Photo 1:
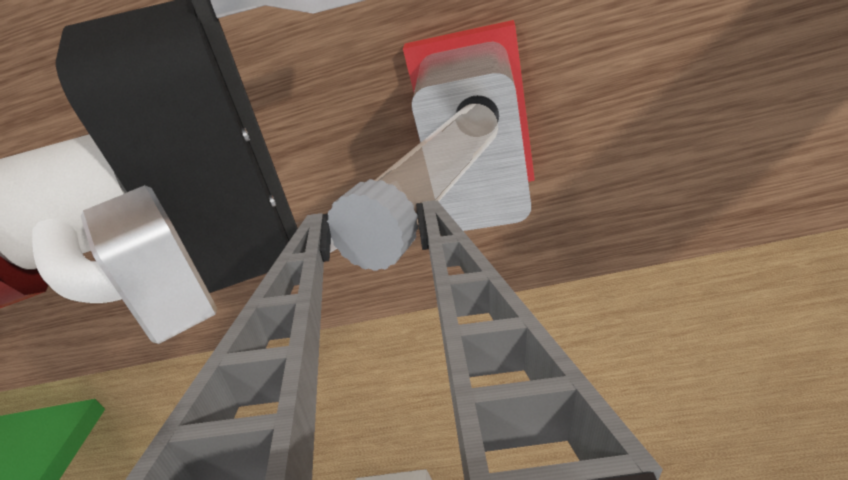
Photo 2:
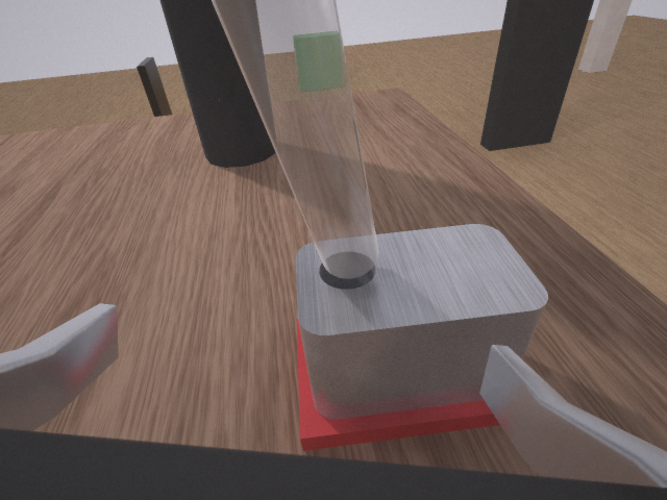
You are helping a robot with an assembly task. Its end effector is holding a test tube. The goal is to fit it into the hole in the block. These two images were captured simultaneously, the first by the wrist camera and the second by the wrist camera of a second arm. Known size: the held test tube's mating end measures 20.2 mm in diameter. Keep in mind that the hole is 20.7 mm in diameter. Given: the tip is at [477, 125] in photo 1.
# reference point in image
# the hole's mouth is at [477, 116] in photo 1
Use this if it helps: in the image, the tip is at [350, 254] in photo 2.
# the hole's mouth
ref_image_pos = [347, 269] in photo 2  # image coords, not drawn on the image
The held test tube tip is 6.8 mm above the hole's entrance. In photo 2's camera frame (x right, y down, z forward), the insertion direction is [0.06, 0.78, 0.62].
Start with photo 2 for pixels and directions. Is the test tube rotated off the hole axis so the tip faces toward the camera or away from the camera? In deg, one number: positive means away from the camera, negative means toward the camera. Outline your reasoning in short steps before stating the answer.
If it were straight, the test tube would be seen about 51° from end-on
It's seen about 33° from end-on
Its back end leans 51 - 33 = 18° toward the camera, so its tip points away from the camera
Answer: 18
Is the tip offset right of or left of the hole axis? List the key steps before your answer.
Tip at [350, 254], hole at [347, 269]
Gap along the axis ≈ 6.8 mm
Pushed straight in, it lands at [350, 269]
Its miss has a component of 3.5 px right
Scale that way ≈ 2.75 px/mm
Offset = 3.5 / 2.75 = 1.3 mm
Answer: right
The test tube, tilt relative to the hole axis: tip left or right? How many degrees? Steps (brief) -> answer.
Tip at [350, 254]
50 mm back along its center line: [318, 146]
If it were straight, that would be at [343, 111]
The difference has a component of 25.7 px left
At about 3.9 px/mm, that's 25.7 / 3.9 = 6.6 mm
Its back end leans asin(6.6 / 50) = 8° that way, so its tip points right
Answer: right, 8 deg
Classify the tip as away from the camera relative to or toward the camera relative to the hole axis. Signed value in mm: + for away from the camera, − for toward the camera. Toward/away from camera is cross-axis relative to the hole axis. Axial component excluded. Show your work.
Photo 2: tip at [350, 254], hole at [347, 269]
Photo 1: tip at [477, 125], hole at [477, 116]
Let g be the gap along the axis, d the offset away from photo 2's camera, and s the offset to the right in photo 2
s ≈ 1.3 mm
In photo 2 it looks 5.0 mm out along the axis: 0.75 g + 0.66 d = 5.0
In photo 1 it looks -0.1 mm across the axis (right is positive): 1.0 d + 0.02 s = -0.1
Solving: g = 6.8 mm, d = -0.1 mm
Answer: -0.1
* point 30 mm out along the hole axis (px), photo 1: [478, 144]
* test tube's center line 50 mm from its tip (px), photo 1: [438, 162]
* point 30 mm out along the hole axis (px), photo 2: [343, 197]
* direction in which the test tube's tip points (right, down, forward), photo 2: [0.19, 0.54, 0.82]
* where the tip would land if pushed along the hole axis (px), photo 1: [476, 119]
